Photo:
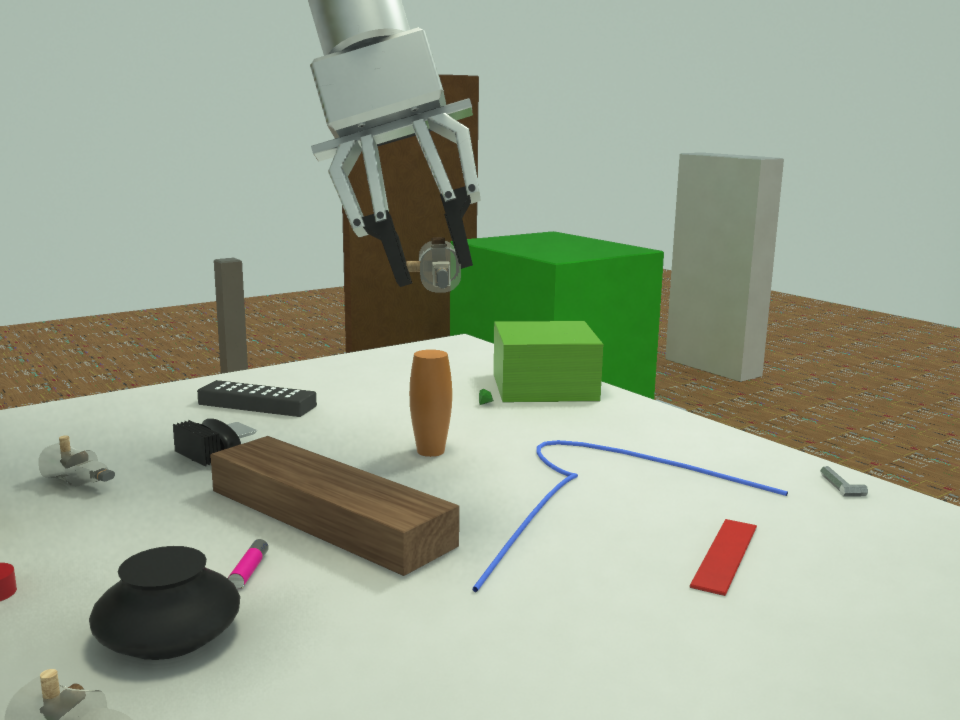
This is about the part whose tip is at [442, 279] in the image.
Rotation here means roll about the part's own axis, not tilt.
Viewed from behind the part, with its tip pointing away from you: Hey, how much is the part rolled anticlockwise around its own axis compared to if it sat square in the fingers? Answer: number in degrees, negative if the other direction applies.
15
